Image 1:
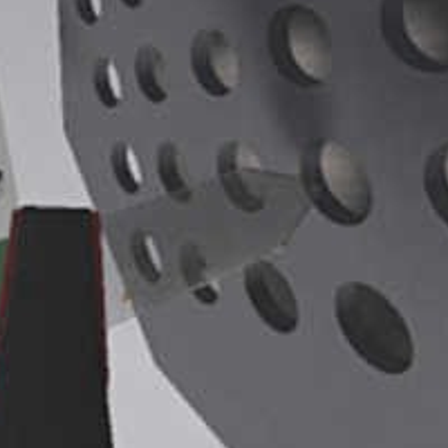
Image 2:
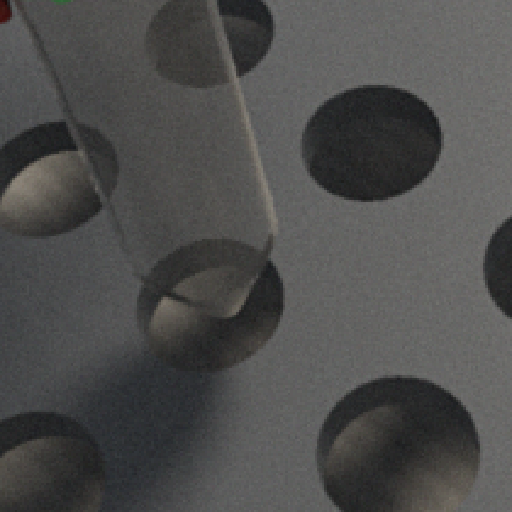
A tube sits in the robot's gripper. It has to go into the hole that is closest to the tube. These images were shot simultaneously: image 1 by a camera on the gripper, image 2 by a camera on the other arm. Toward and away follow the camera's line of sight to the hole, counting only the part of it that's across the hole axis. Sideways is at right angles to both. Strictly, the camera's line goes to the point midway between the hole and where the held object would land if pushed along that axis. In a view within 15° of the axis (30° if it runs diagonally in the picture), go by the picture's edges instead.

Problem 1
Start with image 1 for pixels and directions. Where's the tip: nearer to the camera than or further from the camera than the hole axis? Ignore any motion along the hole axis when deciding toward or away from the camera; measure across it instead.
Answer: further
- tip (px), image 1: (310, 188)
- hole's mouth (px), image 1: (334, 183)
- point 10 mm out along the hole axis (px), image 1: (301, 196)
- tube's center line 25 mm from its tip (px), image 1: (223, 222)
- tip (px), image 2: (224, 301)
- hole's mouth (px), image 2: (209, 303)
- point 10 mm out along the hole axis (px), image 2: (194, 262)
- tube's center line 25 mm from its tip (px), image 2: (184, 188)
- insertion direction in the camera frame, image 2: [0.14, 0.62, 0.77]
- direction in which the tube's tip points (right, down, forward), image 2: [0.14, 0.62, 0.77]
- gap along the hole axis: 3.8 mm
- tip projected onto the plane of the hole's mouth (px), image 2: (229, 316)
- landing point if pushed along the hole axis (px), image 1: (322, 183)

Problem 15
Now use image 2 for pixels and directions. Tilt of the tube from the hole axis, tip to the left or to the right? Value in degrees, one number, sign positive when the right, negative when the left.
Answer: 0
